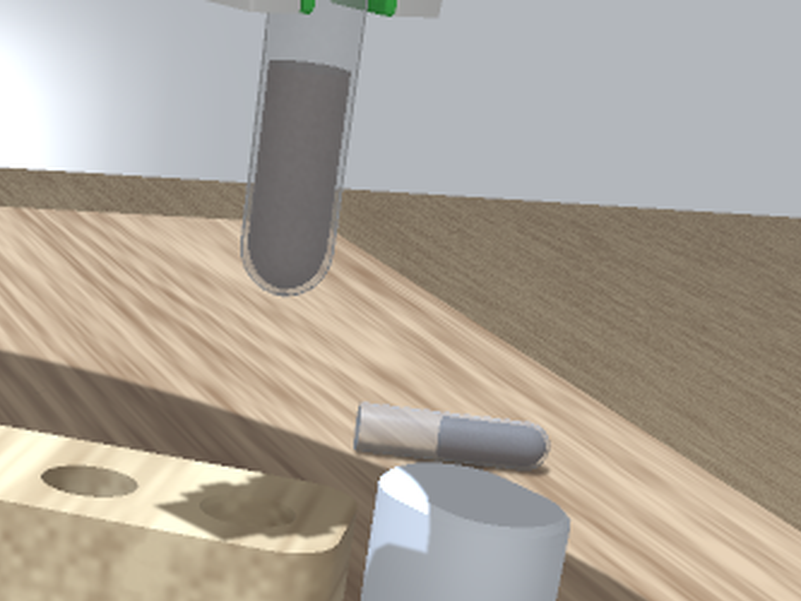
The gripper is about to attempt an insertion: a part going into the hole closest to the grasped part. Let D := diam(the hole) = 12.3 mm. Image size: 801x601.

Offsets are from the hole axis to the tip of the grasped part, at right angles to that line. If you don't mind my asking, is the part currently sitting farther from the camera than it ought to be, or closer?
farther
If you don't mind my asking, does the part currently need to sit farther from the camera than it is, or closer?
closer
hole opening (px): (247, 510)
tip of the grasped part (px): (281, 294)
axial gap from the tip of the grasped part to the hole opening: 26.7 mm
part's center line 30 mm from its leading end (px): (314, 31)
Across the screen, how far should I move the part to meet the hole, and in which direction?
0.7 mm to the left
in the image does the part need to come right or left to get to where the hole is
left
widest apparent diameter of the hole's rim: 97 px
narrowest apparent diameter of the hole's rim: 31 px
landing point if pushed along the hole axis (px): (254, 505)
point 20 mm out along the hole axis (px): (267, 353)
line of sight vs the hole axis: 72 deg
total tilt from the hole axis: 0 deg
